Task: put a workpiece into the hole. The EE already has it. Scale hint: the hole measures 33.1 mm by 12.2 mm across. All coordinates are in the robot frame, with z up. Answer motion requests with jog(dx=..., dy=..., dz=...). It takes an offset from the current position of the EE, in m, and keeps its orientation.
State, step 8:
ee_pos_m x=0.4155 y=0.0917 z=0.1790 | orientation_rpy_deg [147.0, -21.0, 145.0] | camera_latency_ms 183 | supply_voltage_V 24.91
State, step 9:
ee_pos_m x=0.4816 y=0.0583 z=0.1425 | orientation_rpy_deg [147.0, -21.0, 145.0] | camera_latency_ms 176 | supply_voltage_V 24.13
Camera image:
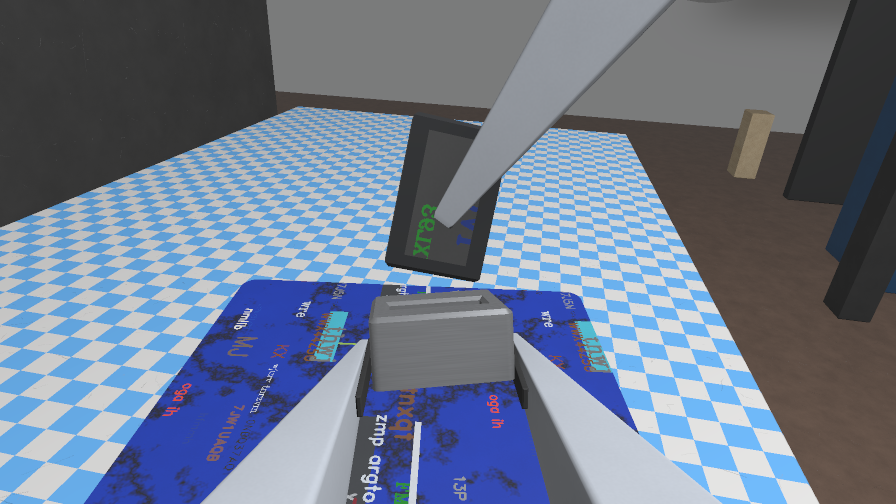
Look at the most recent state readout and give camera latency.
176 ms
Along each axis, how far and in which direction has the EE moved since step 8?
x=0.0661 y=-0.0334 z=-0.0365
